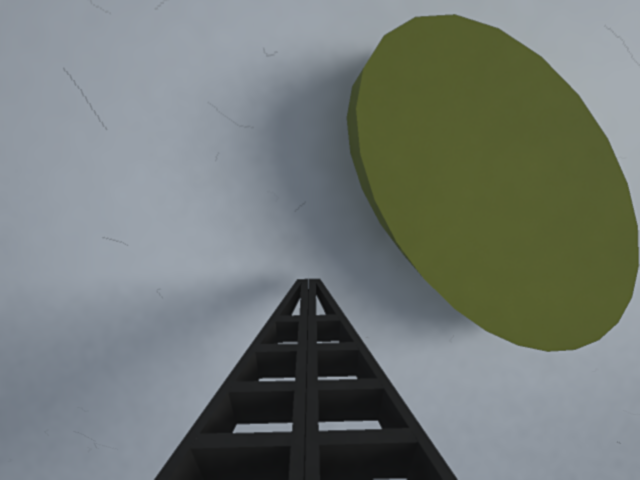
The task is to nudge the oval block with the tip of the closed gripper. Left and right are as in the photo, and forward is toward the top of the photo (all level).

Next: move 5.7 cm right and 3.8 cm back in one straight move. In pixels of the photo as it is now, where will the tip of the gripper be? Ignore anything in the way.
(446, 365)

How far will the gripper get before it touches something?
All the way

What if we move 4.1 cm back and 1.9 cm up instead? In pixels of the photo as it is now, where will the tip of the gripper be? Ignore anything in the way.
(309, 413)

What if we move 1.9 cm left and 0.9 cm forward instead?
(255, 262)

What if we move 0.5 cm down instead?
(309, 279)
